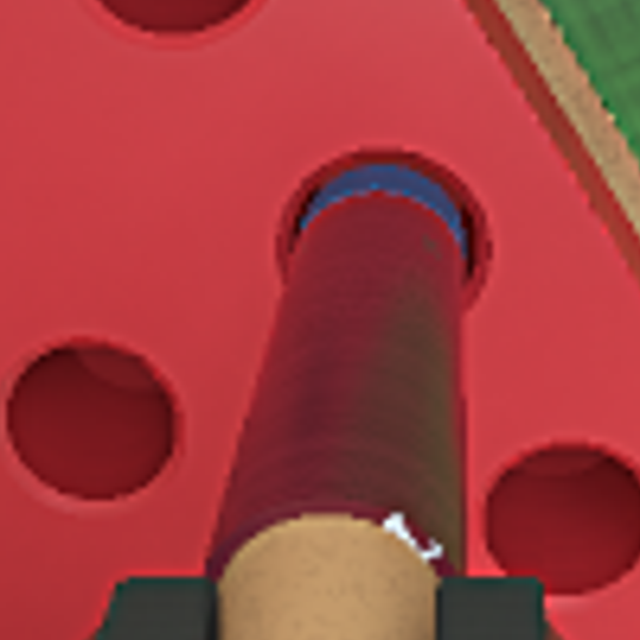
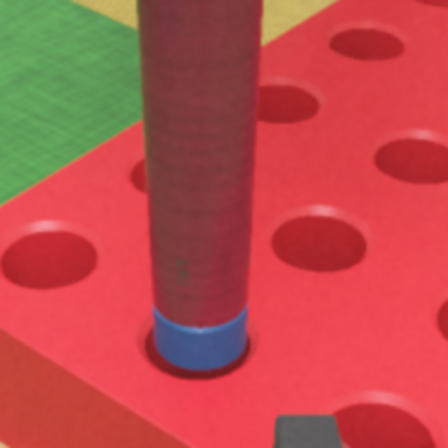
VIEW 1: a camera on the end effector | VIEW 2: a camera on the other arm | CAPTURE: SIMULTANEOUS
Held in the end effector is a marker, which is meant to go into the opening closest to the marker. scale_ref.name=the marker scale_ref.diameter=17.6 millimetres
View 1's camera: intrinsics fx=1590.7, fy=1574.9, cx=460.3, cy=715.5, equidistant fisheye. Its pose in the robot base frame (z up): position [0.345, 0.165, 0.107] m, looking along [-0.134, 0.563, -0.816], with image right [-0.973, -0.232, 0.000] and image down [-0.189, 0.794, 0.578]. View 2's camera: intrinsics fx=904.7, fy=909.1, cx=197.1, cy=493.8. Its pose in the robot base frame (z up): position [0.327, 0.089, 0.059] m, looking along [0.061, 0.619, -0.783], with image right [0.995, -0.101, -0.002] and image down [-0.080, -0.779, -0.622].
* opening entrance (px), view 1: (383, 250)
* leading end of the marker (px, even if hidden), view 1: (382, 239)
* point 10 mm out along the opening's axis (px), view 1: (379, 280)
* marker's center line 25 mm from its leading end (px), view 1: (370, 320)
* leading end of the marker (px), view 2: (200, 341)
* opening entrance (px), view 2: (197, 337)
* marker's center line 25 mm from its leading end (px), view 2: (200, 230)
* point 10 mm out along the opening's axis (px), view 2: (197, 296)
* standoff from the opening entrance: 0.2 mm
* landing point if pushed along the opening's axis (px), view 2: (200, 342)
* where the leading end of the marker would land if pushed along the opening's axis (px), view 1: (382, 238)

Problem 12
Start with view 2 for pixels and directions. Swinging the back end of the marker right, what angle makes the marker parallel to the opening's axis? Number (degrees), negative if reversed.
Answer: 0

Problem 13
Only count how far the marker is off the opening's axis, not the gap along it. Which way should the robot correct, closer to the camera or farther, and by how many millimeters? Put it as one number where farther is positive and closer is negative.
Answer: +1.3 mm

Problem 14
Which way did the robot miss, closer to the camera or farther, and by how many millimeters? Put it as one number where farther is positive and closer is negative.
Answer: -1.3 mm

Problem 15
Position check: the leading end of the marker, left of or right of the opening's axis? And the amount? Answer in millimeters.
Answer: 0.5 mm right

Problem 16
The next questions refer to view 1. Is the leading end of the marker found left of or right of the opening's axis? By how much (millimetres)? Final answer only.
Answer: 0.3 mm left

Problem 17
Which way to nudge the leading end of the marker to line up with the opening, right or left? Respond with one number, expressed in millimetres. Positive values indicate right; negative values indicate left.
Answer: 0.3
